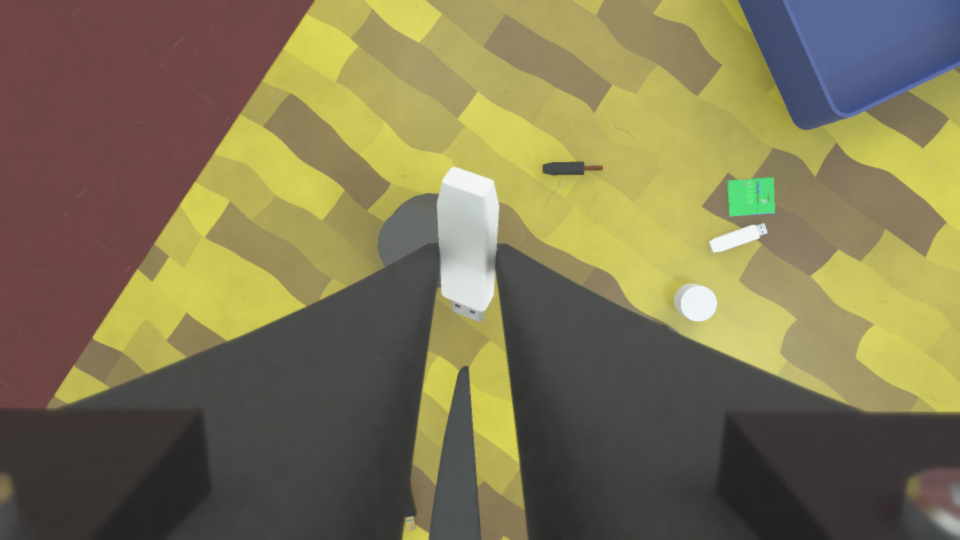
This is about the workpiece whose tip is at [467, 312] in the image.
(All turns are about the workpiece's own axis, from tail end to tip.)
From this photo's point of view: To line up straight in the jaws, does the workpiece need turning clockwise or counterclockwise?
Counterclockwise

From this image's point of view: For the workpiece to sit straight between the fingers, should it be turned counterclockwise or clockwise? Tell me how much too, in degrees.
25° counterclockwise
